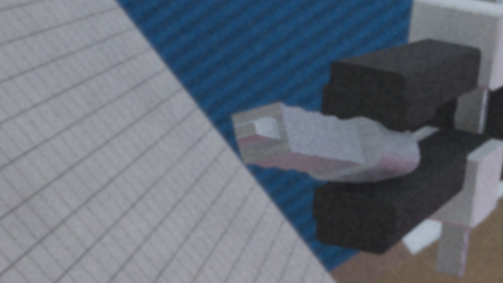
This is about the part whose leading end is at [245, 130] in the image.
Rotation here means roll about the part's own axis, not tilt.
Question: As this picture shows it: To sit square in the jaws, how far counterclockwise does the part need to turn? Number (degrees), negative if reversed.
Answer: -25

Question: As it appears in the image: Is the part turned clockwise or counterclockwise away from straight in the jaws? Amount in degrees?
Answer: 25° counterclockwise
